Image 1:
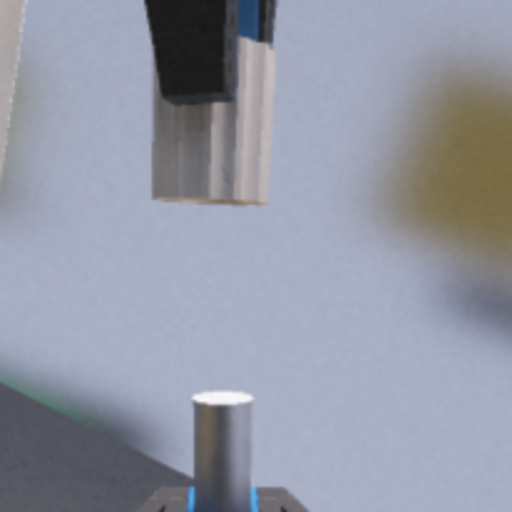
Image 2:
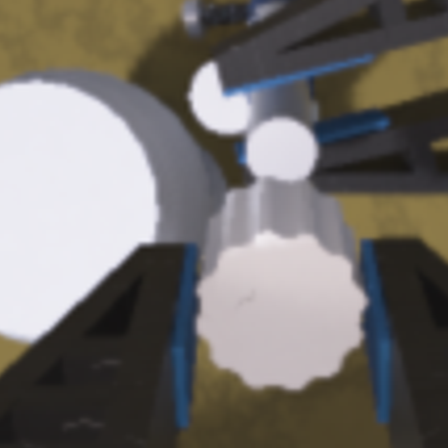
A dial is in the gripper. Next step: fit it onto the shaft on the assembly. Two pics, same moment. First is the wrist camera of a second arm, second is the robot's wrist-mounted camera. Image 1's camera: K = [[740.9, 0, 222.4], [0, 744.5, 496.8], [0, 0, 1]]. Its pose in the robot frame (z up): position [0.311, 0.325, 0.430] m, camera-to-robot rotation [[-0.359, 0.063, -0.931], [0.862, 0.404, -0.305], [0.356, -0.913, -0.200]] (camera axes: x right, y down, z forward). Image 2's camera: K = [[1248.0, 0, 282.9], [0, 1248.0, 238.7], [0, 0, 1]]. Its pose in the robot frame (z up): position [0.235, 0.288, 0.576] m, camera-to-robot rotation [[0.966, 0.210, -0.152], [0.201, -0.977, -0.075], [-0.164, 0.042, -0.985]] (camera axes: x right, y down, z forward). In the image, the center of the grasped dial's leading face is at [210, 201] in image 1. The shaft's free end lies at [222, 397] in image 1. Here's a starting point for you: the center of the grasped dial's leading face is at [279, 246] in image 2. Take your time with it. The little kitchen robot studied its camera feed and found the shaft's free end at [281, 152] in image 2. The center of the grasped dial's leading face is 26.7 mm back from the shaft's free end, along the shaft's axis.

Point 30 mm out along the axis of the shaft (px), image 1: [222, 174]
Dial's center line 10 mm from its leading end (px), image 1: [212, 120]
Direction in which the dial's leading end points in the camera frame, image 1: [-0.04, 0.95, 0.32]
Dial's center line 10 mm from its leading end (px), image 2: [280, 281]
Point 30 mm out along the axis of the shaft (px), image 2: [283, 241]
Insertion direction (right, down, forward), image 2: [-0.01, -0.37, 0.93]
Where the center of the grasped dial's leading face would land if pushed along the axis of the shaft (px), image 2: [278, 167]
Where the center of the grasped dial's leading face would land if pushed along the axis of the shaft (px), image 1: [211, 396]
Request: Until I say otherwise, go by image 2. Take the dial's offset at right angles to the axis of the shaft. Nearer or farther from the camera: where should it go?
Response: nearer
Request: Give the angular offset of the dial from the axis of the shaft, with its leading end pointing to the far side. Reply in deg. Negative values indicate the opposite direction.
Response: 2
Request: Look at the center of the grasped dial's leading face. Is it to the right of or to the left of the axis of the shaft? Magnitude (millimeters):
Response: Left, 0.4 mm
